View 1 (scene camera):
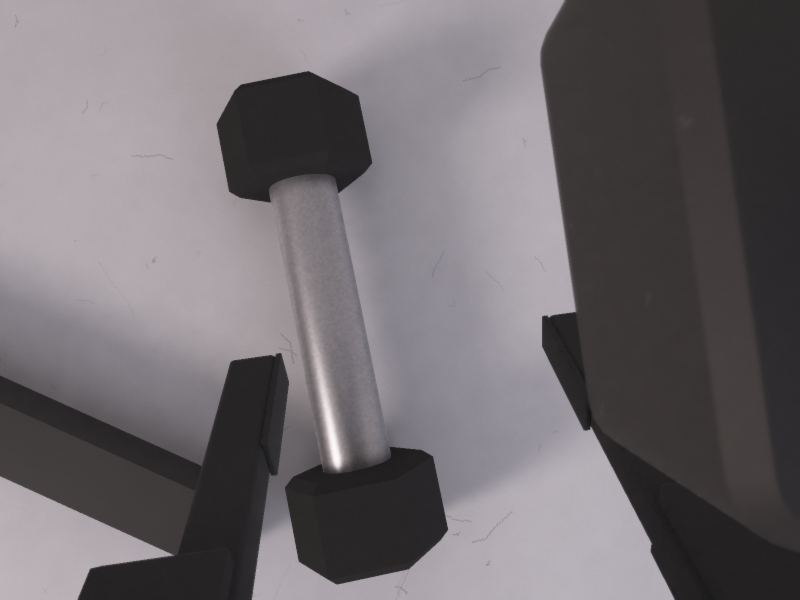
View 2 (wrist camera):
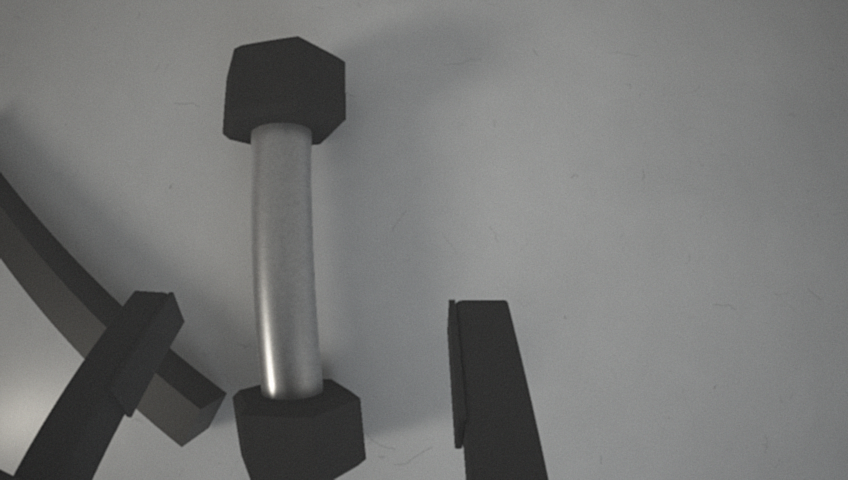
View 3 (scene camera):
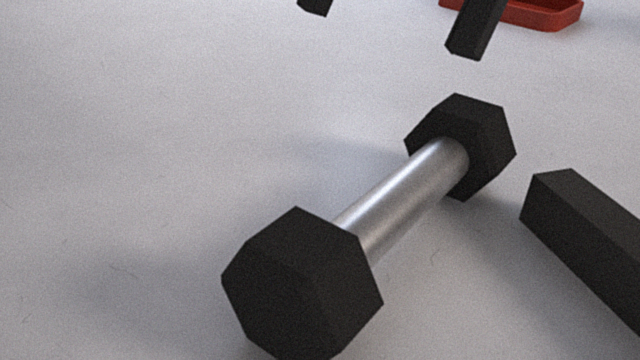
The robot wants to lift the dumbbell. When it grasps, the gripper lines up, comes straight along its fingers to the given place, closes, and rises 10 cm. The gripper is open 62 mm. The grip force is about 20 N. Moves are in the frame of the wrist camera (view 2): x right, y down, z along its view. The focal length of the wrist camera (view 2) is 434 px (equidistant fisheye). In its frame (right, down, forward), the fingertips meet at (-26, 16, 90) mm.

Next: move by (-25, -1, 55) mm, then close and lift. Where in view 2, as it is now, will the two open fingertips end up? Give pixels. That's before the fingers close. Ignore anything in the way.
(200, 280) and (364, 284)

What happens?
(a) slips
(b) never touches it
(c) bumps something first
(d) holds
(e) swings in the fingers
a

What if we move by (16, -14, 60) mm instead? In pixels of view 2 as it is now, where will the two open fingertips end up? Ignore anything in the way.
(309, 245) and (485, 245)

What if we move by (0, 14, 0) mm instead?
(184, 363) and (447, 377)

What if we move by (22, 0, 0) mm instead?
(261, 311) and (547, 313)

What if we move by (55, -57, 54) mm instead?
(418, 117) and (592, 124)

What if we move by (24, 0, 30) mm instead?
(305, 295) and (524, 295)
